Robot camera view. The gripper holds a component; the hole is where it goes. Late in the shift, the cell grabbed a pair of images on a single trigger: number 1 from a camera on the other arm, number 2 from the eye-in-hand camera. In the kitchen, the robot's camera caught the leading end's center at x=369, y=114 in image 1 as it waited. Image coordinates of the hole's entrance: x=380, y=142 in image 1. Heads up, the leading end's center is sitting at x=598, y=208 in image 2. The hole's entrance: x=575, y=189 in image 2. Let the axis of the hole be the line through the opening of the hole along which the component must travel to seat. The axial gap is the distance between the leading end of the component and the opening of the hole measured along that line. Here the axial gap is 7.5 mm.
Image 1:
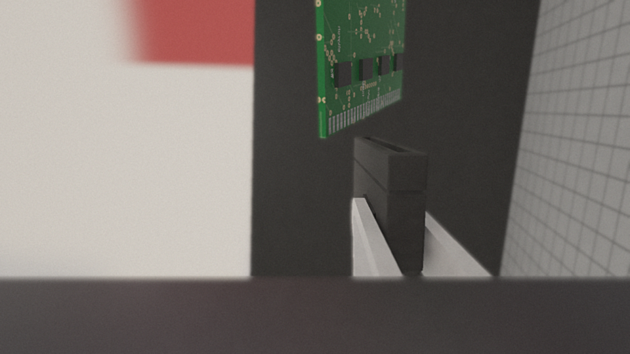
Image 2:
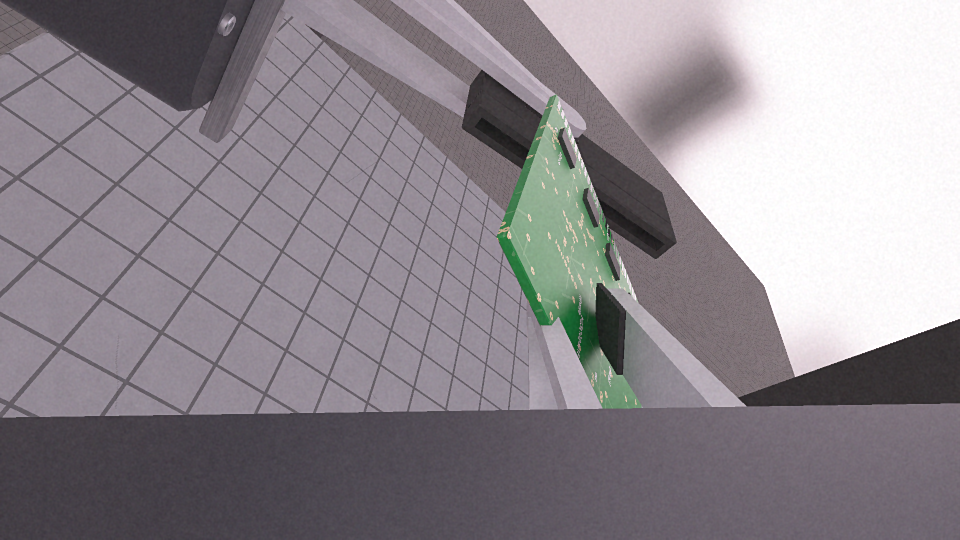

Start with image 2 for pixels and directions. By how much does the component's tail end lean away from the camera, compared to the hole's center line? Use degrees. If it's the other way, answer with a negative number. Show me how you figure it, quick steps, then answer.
Leading end at x=598, y=208
50 mm back along its center line: x=584, y=346
If it were straight, that would be at x=622, y=379
The difference has a component of 31.4 px towards the camera
At about 3.92 px/mm, that's 31.4 / 3.92 = 8.0 mm
Its tail end leans asin(8.0 / 50) = 9° that way, so its leading end points away from the camera
So: -9
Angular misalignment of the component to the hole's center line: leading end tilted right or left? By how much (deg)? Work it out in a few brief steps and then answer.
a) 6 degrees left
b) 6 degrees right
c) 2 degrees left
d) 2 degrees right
Leading end at x=598, y=208
50 mm back along its center line: x=584, y=346
If it were straight, that would be at x=622, y=379
The difference has a component of 33.1 px left
At about 6.14 px/mm, that's 33.1 / 6.14 = 5.4 mm
Its tail end leans asin(5.4 / 50) = 6° that way, so its leading end points right
So: b
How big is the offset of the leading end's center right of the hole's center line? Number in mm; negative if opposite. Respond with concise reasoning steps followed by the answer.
Leading end at x=598, y=208, hole at x=575, y=189
Gap along the axis ≈ 7.5 mm
Pushed straight in, it lands at x=595, y=191
Its miss has a component of 19.5 px right
Scale that way ≈ 4.19 px/mm
Offset = 19.5 / 4.19 = 4.7 mm
So: 4.7
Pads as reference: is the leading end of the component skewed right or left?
Right
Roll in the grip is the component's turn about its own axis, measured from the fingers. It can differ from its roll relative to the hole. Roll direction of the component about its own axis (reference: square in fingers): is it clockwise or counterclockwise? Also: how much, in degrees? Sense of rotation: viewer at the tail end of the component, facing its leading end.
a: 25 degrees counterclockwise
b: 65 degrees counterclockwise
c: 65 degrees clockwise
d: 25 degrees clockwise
a
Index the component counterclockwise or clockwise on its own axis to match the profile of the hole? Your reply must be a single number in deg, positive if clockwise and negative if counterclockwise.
-28
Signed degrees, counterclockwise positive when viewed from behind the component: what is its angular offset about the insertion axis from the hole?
-28
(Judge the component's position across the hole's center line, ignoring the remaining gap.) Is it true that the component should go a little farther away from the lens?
No
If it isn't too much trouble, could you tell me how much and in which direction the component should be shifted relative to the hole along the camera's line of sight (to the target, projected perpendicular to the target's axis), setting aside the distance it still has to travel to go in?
1.3 mm toward the camera
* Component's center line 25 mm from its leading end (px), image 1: x=371, y=16
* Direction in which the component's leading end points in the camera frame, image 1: [0.03, 0.94, 0.34]
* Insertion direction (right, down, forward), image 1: [0.00, 0.99, 0.15]
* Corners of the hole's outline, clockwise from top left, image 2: x=482, y=117, x=665, y=244, x=656, y=251, x=474, y=126
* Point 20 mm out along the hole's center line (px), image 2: x=580, y=239
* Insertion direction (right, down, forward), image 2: [0.07, -0.66, 0.75]
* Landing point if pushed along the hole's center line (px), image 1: x=368, y=141
